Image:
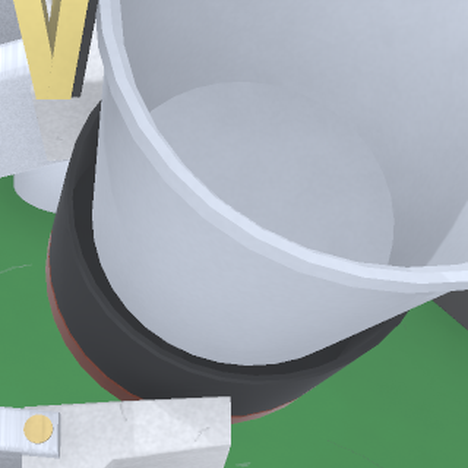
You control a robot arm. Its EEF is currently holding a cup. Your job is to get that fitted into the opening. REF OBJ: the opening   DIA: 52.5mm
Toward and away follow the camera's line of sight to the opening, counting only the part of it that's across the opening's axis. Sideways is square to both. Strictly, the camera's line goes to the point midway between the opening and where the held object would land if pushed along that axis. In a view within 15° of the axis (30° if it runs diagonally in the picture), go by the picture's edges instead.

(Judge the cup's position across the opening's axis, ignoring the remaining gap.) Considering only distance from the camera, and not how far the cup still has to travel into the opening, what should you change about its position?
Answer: Move it farther from the camera
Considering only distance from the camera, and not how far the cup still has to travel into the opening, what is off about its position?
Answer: It is too close to the camera
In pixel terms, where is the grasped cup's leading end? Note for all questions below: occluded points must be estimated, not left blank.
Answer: (244, 219)
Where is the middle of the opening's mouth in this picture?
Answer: (252, 202)
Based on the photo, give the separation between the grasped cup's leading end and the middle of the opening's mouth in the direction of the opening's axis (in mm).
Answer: 0
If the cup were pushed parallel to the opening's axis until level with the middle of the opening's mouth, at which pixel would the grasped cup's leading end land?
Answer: (243, 219)
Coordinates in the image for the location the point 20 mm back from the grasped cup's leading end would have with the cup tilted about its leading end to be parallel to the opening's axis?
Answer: (304, 134)
